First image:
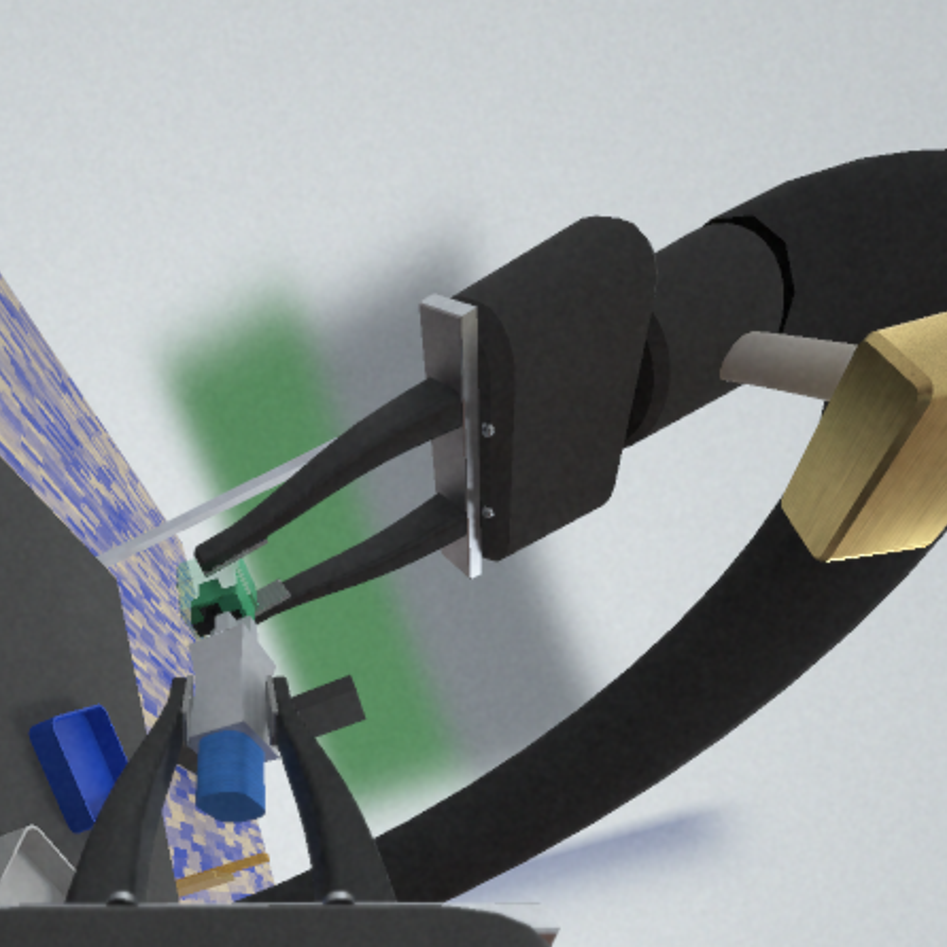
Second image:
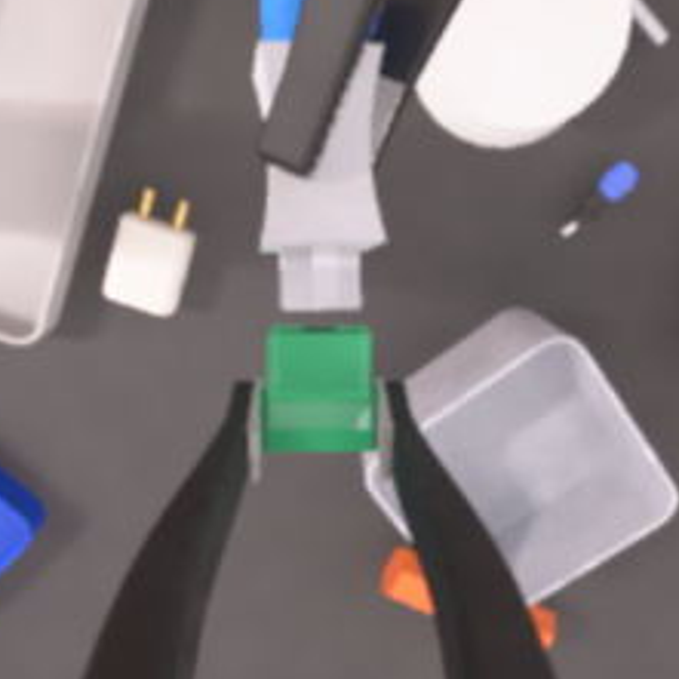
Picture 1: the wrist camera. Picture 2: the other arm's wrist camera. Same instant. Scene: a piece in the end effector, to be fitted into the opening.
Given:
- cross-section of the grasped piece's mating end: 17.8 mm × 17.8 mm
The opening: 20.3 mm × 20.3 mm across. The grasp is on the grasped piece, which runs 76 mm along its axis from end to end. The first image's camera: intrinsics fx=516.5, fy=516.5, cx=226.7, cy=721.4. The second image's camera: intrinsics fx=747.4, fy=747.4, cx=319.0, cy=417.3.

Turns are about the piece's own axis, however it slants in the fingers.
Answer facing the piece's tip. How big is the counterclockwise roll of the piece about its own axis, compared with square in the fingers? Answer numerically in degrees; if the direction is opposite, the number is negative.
-30

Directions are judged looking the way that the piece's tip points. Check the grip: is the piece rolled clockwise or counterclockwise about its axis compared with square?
Counterclockwise
